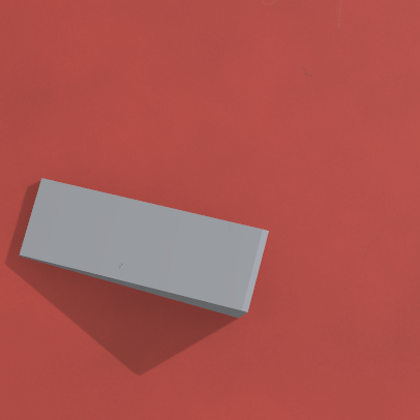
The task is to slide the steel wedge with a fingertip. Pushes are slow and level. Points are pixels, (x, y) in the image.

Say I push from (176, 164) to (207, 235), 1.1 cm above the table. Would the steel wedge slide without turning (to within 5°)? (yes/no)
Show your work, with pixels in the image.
In the image, it goes mostly down.
The center of mass is at (168, 252).
The push's line passes right of the center of mass.
Pushing down, right of the center of mass, turns it clockwise.
Answer: no
